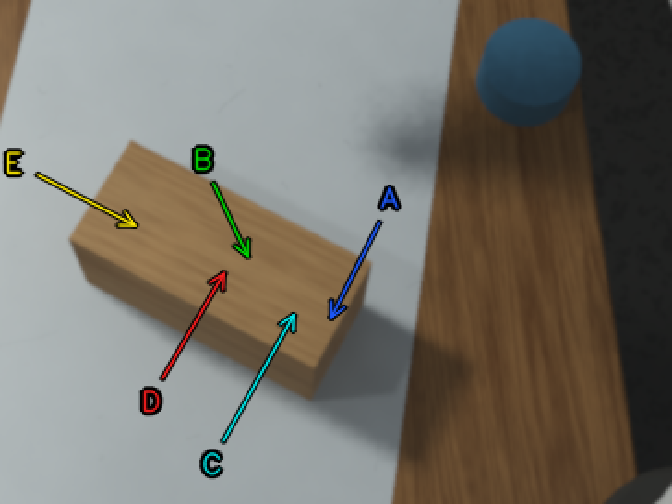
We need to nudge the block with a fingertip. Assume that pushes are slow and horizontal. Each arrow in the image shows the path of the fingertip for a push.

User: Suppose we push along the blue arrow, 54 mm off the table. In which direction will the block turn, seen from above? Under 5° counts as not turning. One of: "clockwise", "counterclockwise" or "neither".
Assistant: clockwise

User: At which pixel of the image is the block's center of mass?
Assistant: (222, 273)

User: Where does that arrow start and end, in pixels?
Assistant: From (379, 222) to (331, 317)
